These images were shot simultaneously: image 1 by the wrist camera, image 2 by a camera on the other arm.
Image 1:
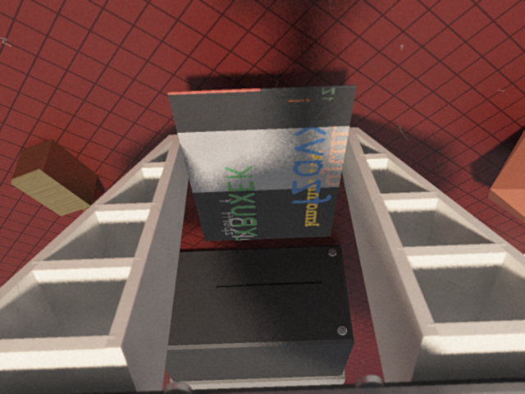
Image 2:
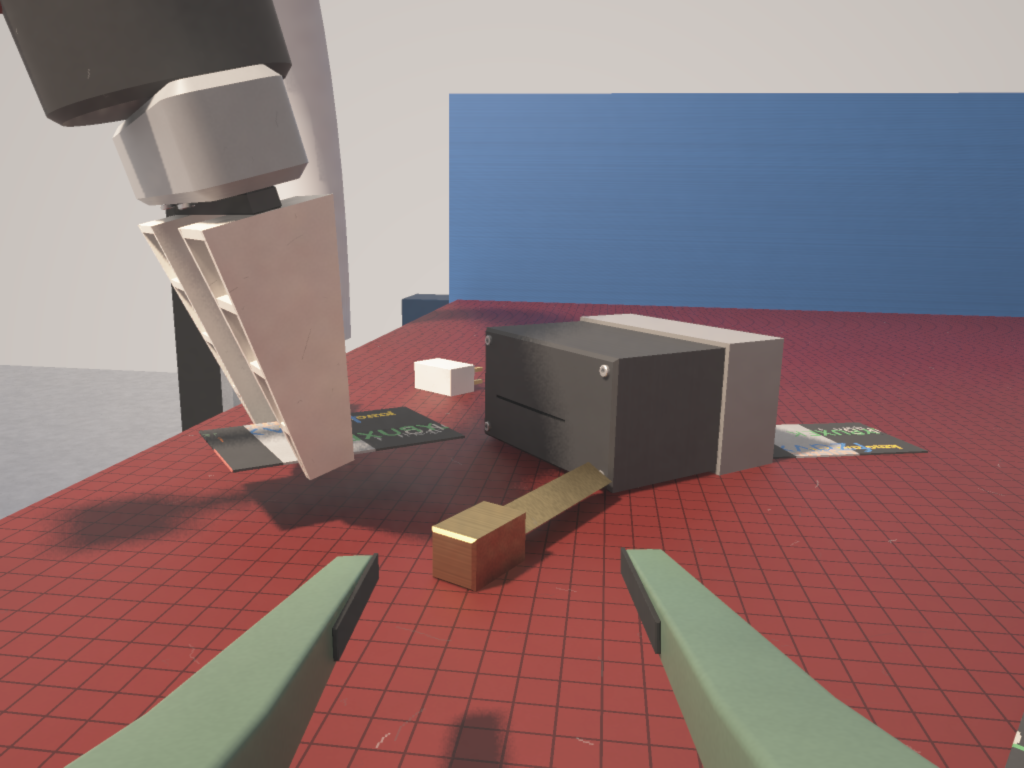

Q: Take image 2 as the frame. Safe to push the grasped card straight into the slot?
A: Yes. It's lined up and straight, so slide it straight in.
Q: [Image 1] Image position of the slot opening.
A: (269, 284)
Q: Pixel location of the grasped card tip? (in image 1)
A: (267, 238)
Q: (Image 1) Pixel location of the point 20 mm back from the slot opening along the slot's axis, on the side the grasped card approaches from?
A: (268, 266)
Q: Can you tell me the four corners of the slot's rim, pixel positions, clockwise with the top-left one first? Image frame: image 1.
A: (218, 285), (320, 281), (320, 283), (218, 287)
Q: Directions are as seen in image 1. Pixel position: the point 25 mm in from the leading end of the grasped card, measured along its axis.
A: (266, 206)
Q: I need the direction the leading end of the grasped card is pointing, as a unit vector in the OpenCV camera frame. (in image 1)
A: [0.03, 0.57, 0.82]
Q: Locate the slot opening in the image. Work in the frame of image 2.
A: (528, 407)
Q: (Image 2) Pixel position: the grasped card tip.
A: (433, 420)
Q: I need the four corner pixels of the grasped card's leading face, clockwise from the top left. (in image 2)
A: (406, 406), (463, 434), (463, 437), (406, 408)
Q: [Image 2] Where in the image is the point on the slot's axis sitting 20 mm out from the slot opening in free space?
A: (489, 413)
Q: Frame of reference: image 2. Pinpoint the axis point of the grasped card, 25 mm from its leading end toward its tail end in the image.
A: (376, 428)
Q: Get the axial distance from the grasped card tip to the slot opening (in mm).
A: 47 mm
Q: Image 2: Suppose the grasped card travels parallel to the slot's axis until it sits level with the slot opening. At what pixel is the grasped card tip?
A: (528, 407)
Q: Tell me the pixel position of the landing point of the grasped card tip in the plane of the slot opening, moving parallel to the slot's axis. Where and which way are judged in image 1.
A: (269, 284)
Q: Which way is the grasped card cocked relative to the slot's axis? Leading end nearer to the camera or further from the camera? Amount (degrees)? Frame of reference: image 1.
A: 0°
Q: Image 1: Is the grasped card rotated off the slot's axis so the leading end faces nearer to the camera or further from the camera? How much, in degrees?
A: 0°
